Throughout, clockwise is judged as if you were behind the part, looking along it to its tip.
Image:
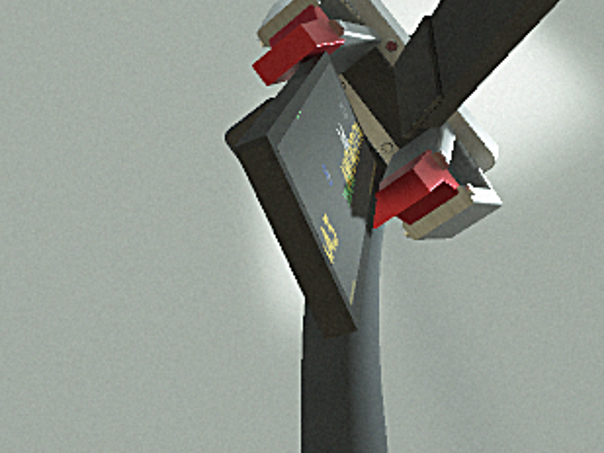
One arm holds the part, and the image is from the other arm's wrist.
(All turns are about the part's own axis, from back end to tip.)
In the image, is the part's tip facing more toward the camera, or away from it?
Toward
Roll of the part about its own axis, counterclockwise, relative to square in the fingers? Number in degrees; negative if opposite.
15.4
